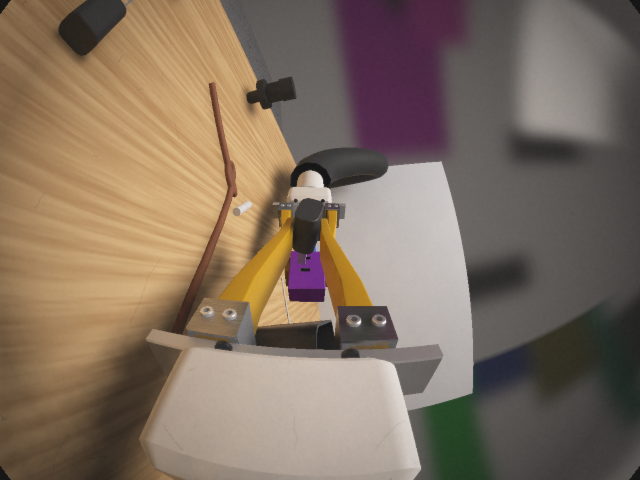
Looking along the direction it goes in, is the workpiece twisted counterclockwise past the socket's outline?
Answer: No.
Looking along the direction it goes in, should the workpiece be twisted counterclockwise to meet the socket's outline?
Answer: Yes.
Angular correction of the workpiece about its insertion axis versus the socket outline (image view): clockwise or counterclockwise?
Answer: counterclockwise
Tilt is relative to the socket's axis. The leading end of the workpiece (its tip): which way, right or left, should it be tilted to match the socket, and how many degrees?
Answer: Right, 5.4°
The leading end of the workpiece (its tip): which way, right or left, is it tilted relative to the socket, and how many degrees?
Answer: Left, 5.4°
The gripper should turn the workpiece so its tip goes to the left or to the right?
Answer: So the tip goes to the right.
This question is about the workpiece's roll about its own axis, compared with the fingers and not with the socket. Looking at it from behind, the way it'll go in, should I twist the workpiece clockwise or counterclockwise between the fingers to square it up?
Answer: counterclockwise
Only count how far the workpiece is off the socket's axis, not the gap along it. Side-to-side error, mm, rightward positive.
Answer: -1.4 mm
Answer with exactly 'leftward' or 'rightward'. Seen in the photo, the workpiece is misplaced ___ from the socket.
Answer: leftward
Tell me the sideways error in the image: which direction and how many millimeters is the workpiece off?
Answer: Left, 1.4 mm
